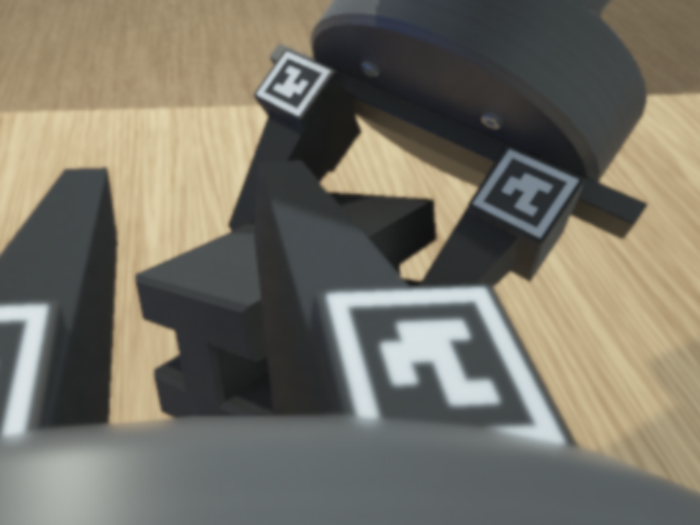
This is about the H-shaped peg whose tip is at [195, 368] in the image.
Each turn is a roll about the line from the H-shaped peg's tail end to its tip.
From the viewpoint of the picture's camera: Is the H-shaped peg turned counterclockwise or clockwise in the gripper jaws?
counterclockwise
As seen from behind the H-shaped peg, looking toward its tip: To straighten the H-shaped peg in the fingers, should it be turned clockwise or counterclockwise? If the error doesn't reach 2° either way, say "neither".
counterclockwise
